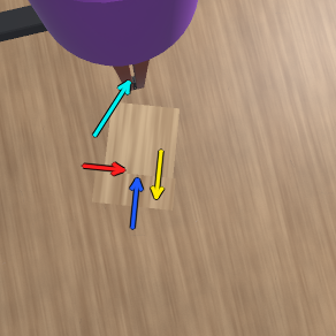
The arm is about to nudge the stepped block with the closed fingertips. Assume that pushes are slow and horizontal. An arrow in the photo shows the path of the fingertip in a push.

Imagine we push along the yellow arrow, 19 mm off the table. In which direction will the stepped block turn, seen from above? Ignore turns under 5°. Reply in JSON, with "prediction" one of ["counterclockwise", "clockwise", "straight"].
{"prediction": "clockwise"}
